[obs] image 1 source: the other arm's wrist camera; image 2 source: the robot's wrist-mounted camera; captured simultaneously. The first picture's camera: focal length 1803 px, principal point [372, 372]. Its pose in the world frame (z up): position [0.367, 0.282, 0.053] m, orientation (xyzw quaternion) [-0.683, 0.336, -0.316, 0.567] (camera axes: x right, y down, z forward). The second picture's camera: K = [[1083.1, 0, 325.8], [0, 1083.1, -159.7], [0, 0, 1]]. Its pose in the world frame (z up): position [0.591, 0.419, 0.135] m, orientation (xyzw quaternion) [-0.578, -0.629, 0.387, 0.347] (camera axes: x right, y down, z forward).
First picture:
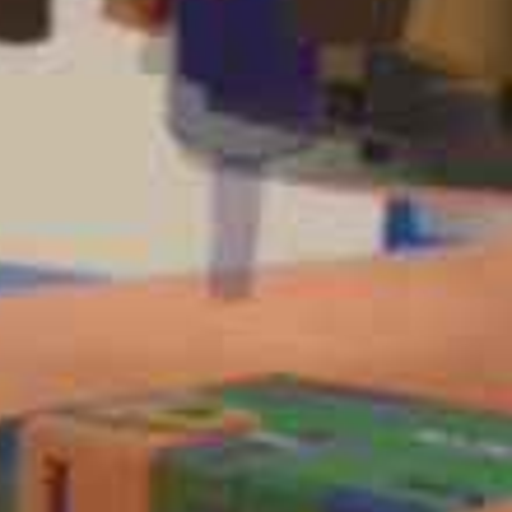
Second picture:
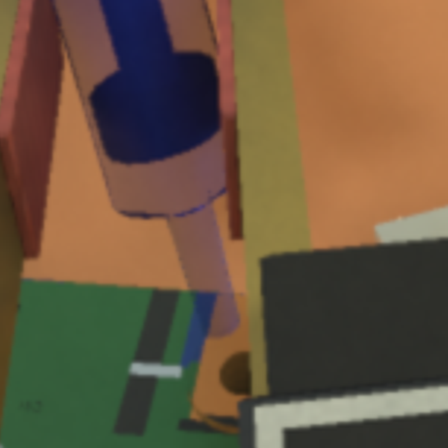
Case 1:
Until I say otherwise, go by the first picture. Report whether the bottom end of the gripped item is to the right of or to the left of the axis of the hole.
right
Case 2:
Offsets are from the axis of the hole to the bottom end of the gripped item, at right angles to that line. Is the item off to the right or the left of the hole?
It's off to the right.
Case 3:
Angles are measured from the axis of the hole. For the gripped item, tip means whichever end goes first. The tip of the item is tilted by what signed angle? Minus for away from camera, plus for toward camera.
-20.1°
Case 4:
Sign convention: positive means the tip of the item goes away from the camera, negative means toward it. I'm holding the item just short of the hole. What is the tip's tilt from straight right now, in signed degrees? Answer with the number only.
20.1
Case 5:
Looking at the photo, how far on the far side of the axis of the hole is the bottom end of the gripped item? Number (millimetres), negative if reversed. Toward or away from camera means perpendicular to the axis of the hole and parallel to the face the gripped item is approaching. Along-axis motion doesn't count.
1.6
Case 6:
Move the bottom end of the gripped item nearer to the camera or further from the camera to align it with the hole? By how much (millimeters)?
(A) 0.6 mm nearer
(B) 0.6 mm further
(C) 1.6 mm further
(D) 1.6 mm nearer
D
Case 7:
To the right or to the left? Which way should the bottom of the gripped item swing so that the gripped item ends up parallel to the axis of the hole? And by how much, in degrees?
1.5° right
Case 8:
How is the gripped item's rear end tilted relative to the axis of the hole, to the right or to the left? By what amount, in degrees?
1.5° right
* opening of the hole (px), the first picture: [193, 412]
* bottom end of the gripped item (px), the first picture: [229, 294]
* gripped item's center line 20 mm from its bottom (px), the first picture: [243, 111]
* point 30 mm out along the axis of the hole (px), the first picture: [204, 119]
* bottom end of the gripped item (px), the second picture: [221, 325]
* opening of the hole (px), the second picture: [244, 373]
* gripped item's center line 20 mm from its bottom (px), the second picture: [176, 164]
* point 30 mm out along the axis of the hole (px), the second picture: [231, 186]
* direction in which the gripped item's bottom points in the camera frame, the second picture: [0.23, 0.96, 0.19]
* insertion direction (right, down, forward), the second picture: [0.01, 0.89, 0.46]
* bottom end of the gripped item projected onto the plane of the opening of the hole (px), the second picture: [227, 397]
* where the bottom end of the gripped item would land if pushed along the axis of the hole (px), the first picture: [225, 411]
